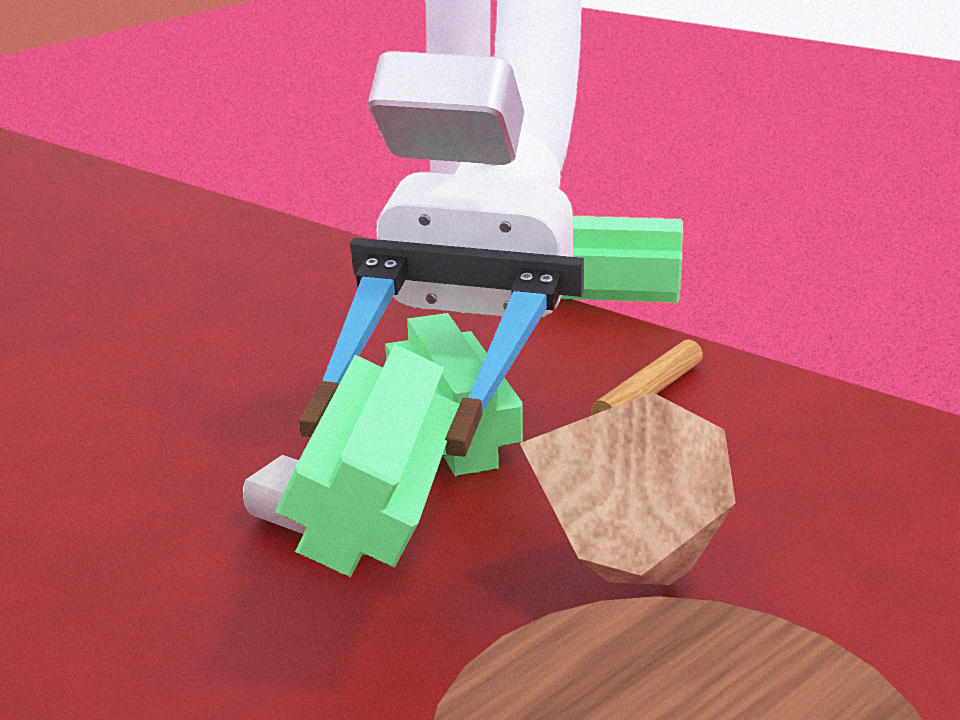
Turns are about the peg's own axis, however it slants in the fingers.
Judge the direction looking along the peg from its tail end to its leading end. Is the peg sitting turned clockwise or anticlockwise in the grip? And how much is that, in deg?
24.9° anticlockwise
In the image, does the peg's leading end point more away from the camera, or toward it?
toward
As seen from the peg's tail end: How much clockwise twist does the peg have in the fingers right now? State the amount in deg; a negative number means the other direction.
-24.9
